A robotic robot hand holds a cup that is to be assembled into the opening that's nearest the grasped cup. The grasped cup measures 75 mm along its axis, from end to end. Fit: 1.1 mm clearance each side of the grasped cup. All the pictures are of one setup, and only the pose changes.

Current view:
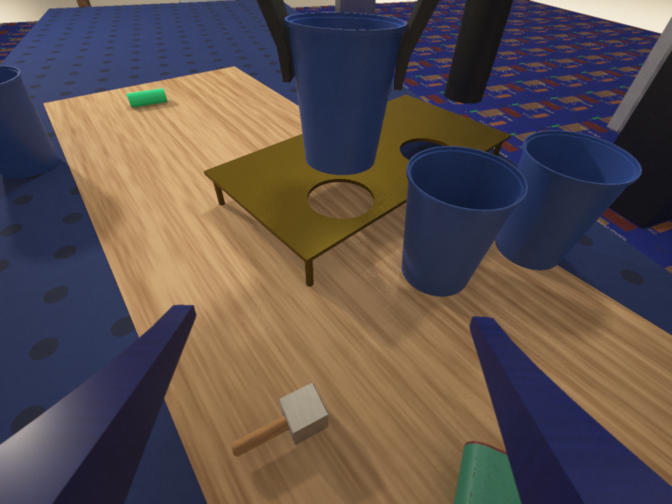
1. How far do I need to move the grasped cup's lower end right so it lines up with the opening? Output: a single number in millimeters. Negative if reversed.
+1.3
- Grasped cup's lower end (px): (340, 158)

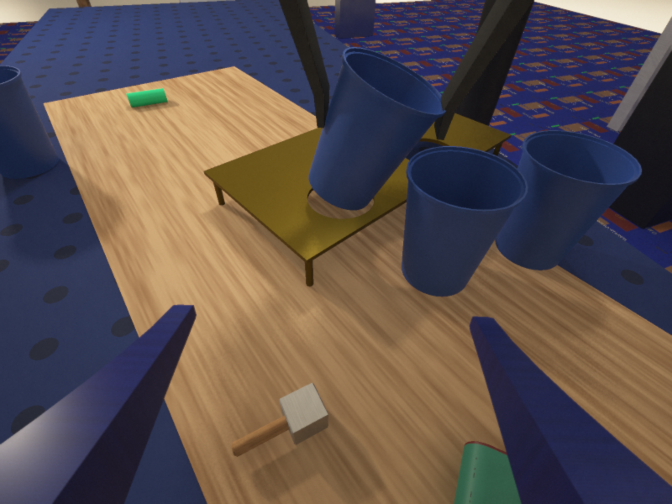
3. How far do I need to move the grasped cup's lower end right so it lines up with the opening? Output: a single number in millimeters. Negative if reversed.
+0.8
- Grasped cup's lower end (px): (340, 186)

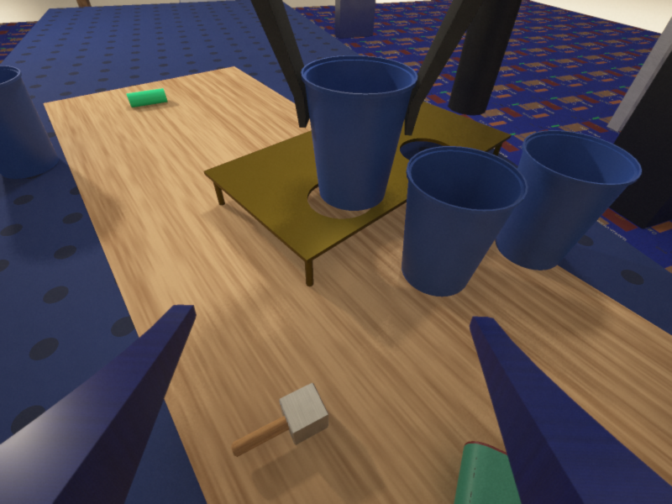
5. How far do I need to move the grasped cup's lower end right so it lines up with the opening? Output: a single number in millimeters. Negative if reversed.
-7.5
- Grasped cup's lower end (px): (352, 190)

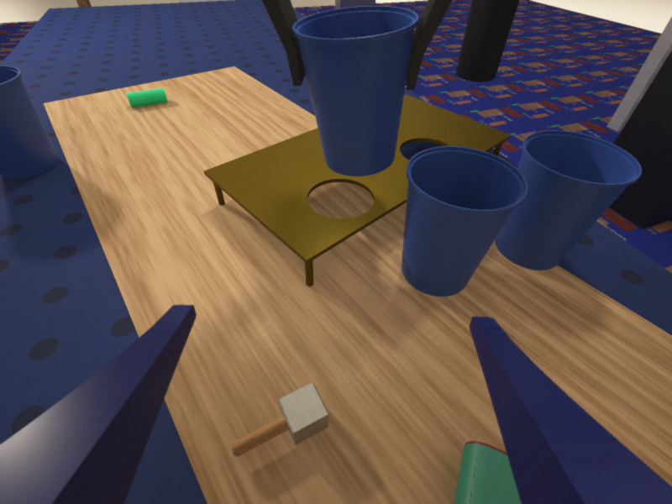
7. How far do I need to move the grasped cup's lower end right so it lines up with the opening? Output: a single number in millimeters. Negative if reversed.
-11.1
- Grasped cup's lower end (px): (359, 156)

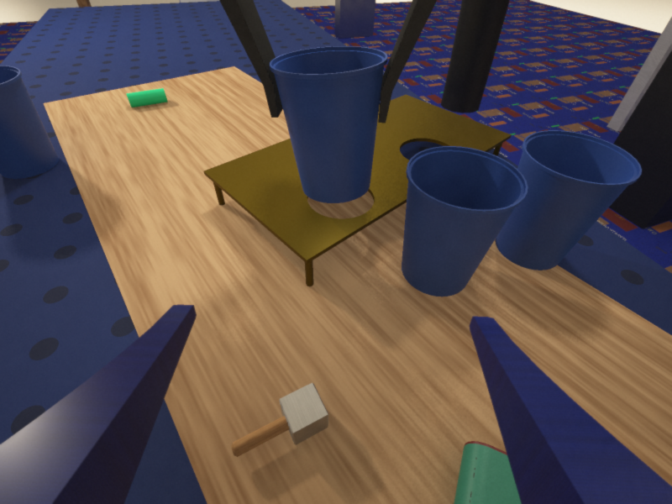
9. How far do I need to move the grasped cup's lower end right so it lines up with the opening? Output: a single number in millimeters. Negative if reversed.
+3.4
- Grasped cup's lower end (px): (336, 184)

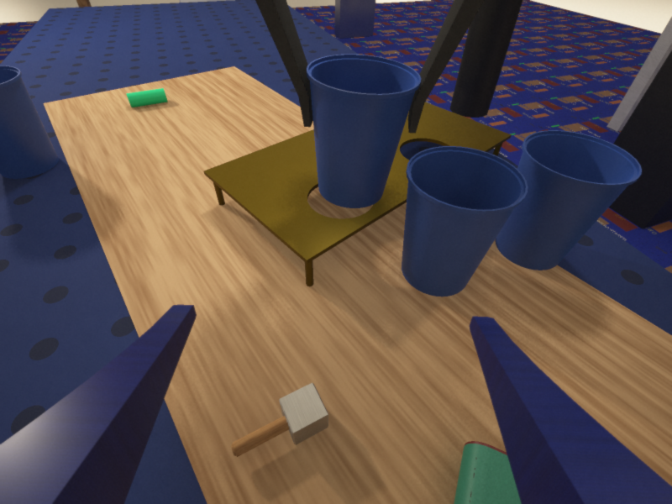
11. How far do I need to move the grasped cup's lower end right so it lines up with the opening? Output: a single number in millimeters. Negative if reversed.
-6.7
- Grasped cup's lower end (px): (350, 188)

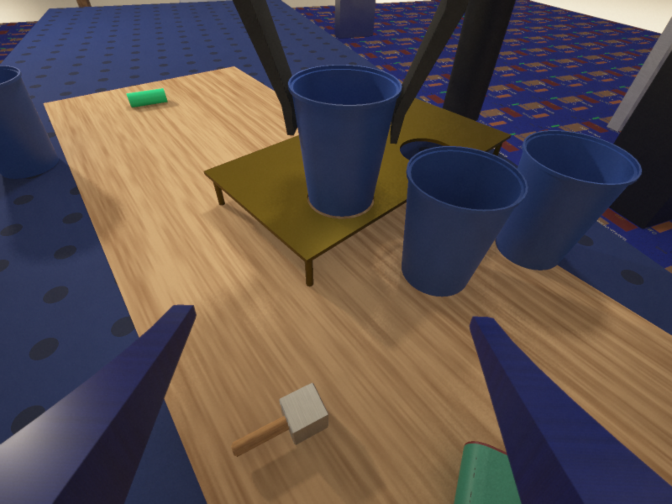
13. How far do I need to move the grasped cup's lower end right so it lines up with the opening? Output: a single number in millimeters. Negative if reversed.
0.0
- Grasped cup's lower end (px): (340, 196)

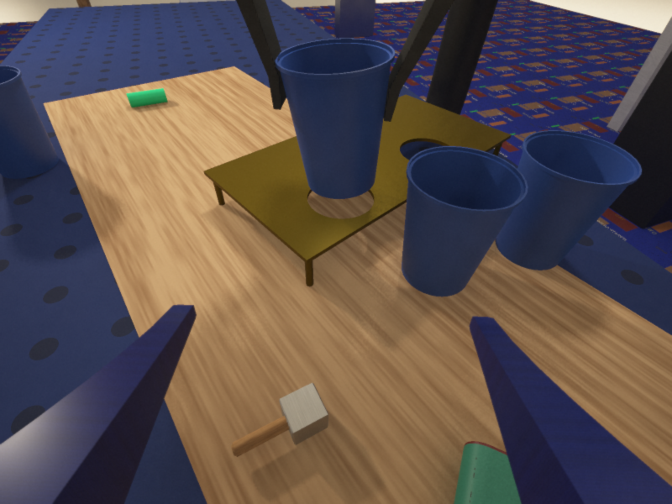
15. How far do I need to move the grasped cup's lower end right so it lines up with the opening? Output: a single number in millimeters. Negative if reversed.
0.0
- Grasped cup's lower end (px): (341, 179)
